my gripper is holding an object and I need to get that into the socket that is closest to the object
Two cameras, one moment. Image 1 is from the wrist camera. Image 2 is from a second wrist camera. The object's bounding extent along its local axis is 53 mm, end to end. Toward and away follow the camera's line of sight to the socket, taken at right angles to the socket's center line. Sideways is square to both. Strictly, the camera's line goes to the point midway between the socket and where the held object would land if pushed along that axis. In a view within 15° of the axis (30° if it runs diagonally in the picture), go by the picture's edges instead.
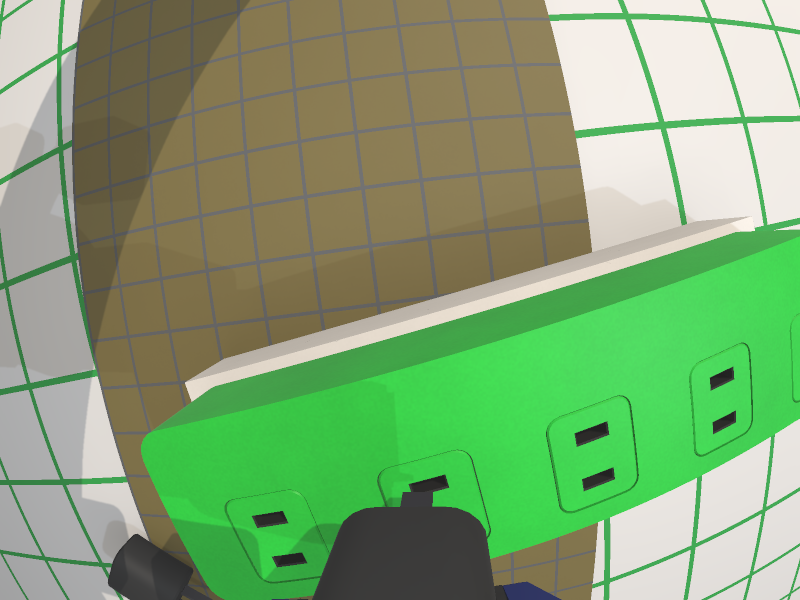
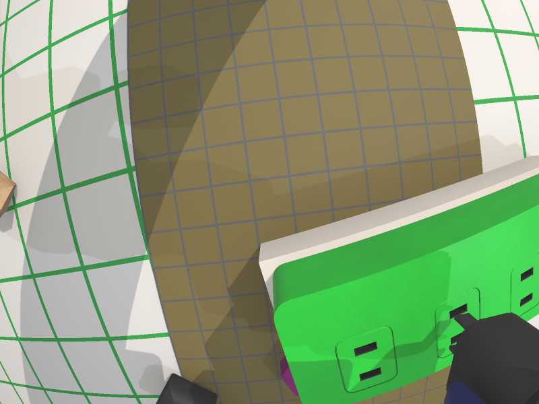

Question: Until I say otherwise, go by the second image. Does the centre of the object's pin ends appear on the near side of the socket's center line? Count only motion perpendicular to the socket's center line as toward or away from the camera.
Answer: yes
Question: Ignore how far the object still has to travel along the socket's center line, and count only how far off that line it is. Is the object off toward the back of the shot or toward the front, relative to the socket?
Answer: Toward the front
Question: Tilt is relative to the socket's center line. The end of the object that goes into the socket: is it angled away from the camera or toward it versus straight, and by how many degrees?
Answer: Away from the camera, 4.3°
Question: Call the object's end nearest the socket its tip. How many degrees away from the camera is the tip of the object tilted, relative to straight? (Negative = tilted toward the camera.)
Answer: 4.3°
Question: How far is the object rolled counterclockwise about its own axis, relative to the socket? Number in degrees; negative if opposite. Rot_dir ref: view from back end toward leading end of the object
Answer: -13.1
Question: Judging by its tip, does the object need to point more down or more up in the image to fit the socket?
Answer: down
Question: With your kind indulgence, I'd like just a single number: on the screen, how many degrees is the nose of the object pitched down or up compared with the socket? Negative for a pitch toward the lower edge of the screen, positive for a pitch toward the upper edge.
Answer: +2.4°
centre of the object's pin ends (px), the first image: (419,518)
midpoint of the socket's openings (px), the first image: (436,508)
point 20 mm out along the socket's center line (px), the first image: (443,561)
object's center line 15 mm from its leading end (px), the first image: (415,560)
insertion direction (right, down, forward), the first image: [0.00, -0.10, 1.00]
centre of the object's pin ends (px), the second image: (458,330)
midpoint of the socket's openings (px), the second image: (459,324)
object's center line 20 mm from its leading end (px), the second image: (485,357)
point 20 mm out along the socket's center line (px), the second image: (487,349)
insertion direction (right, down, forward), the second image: [0.00, -0.10, 1.00]
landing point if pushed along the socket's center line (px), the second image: (451,324)
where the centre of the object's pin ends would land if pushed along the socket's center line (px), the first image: (418,505)
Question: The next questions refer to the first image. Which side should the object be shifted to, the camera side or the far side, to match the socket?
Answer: The far side, 1 mm.
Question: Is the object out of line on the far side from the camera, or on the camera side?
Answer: On the camera side, 1 mm.
